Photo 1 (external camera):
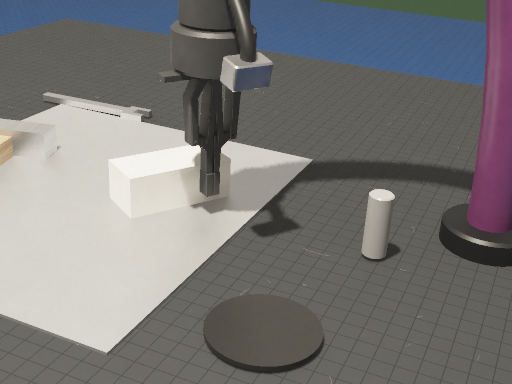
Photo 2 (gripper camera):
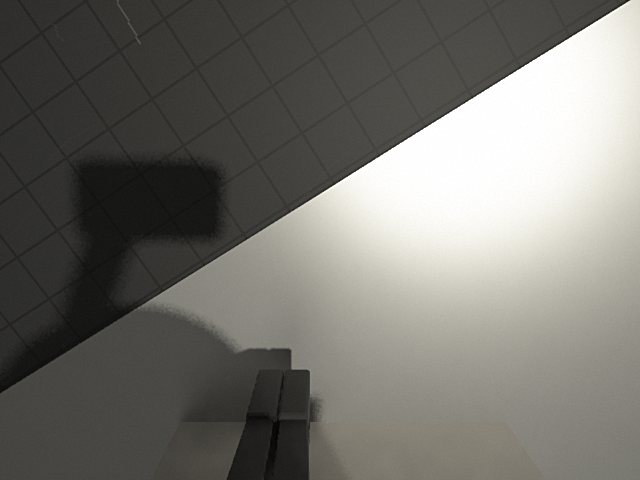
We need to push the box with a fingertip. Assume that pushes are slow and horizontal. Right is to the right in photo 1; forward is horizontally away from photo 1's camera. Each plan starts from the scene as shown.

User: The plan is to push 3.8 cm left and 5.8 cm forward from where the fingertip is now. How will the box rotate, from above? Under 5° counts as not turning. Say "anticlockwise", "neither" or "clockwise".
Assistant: anticlockwise

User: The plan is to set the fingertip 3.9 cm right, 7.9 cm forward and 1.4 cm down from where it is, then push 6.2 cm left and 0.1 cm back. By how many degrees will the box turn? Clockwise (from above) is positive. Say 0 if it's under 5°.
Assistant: -18

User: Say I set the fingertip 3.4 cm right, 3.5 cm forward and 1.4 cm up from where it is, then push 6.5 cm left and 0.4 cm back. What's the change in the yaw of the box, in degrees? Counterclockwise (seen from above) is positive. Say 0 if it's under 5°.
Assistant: 18
